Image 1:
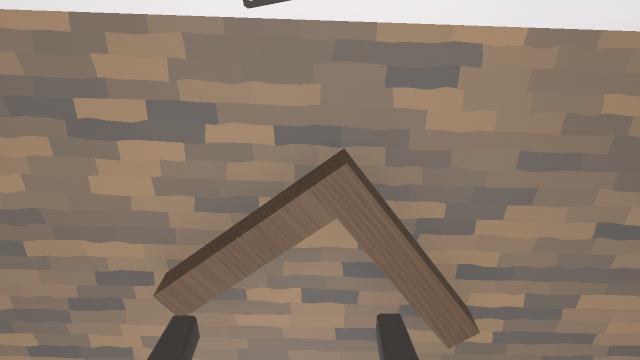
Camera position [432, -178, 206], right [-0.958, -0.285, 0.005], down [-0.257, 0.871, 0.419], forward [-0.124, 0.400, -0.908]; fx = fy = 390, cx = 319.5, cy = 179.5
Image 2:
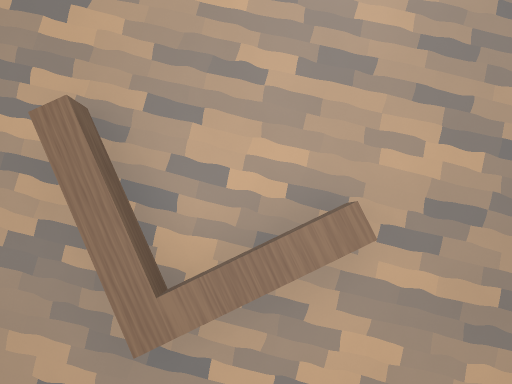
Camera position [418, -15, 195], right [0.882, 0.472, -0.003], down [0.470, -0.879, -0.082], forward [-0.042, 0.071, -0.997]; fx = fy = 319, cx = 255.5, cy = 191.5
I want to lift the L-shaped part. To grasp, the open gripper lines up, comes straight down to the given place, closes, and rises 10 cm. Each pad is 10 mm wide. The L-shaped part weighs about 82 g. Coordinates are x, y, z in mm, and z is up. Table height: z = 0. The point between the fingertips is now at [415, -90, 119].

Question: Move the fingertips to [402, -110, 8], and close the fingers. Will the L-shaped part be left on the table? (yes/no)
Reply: yes

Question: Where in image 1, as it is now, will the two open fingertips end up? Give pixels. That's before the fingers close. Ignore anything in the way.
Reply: [286, 150] and [384, 149]

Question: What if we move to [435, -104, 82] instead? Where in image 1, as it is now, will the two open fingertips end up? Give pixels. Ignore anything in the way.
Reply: [178, 211] and [323, 210]

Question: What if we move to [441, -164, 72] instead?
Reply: [195, 37] and [359, 36]

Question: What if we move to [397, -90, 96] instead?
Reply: [268, 288] and [416, 287]

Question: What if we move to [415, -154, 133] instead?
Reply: [229, 150] and [496, 147]
